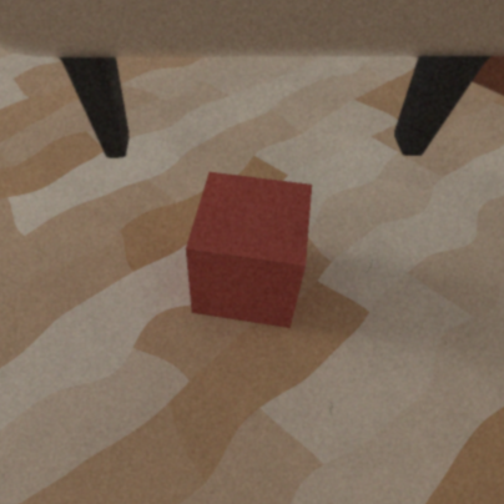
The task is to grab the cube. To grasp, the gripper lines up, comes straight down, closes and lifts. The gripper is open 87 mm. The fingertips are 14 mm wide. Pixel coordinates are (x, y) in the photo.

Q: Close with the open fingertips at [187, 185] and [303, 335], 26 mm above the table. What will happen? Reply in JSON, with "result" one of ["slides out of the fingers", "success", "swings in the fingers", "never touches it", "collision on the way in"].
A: {"result": "success"}
